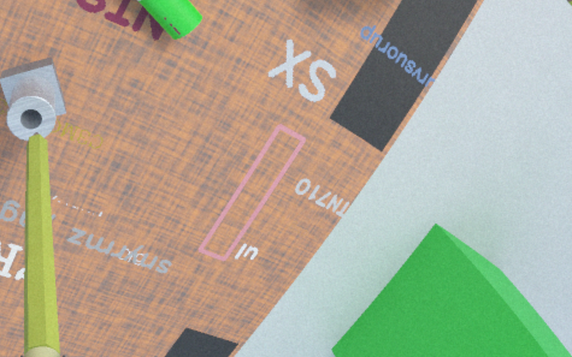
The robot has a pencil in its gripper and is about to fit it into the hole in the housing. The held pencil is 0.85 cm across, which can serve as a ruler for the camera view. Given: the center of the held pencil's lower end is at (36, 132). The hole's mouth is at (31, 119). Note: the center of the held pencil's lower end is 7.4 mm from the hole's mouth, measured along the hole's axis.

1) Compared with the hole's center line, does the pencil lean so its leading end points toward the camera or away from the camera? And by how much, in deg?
1.2 degrees toward
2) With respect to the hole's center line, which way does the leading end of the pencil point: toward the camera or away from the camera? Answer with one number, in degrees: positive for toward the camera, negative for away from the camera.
+1.2
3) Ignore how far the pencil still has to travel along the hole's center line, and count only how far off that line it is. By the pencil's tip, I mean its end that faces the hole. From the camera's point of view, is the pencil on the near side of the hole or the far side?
The far side.
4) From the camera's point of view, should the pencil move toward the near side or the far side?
Toward the near side.
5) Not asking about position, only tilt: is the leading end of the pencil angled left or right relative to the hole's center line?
Left
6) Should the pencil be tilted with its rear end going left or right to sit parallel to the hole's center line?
Left
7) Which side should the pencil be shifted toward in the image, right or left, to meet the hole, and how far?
Left, 3 mm
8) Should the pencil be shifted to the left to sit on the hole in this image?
Yes
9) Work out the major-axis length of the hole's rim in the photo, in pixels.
22
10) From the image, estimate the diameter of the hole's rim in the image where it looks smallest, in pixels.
20
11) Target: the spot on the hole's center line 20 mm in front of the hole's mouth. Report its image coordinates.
(29, 136)
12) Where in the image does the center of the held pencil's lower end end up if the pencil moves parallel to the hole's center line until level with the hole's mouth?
(37, 126)
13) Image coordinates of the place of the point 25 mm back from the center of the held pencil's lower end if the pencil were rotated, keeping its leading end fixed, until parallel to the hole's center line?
(35, 157)
